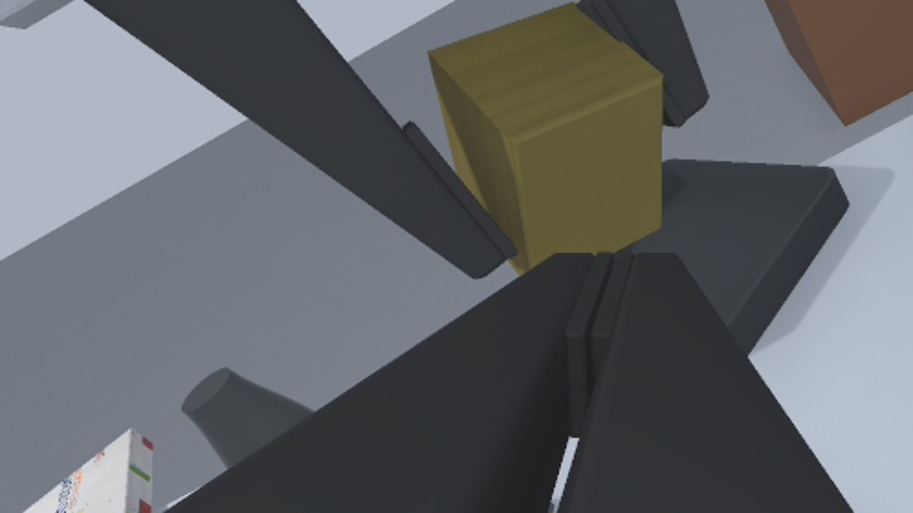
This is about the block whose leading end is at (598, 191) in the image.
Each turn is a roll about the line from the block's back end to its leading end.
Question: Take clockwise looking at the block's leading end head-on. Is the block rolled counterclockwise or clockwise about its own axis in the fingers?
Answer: Clockwise

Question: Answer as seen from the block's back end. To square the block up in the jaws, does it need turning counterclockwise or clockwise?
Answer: Clockwise

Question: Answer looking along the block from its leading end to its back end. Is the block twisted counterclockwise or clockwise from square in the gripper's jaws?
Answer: Clockwise

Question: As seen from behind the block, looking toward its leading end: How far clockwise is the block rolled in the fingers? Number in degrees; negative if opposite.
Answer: -18
